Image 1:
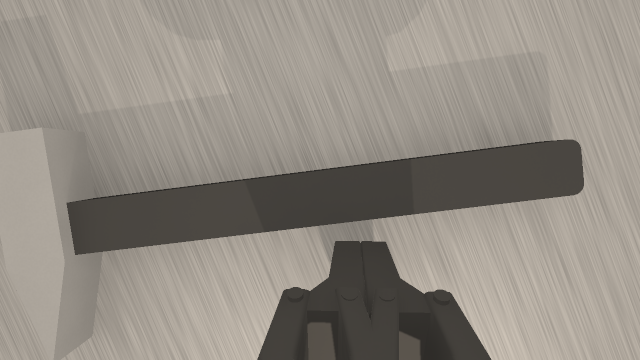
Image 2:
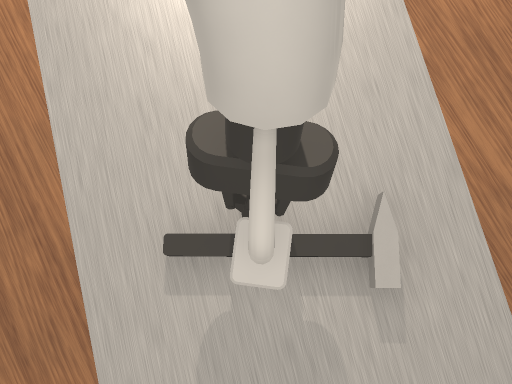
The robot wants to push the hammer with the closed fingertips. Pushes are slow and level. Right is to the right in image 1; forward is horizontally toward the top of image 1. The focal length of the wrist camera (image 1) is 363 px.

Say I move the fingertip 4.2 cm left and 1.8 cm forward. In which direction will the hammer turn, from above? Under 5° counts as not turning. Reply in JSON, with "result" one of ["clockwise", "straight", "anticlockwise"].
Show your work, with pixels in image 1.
The push goes from (359, 267) to (244, 217).
In image 1, it goes mostly left.
The center of mass is at (85, 218).
The push's line passes above the center of mass.
Pushing left, above the center of mass, turns it counterclockwise.
Answer: {"result": "anticlockwise"}
